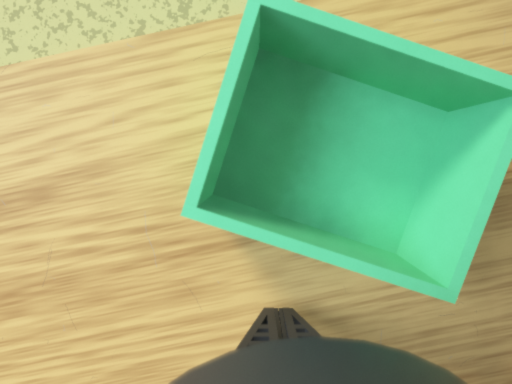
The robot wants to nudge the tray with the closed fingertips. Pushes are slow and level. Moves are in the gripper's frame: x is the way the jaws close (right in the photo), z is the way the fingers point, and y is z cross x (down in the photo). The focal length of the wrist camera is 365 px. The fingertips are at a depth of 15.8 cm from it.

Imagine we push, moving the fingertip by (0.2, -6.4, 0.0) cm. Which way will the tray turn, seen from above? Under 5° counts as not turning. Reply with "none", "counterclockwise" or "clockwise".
clockwise
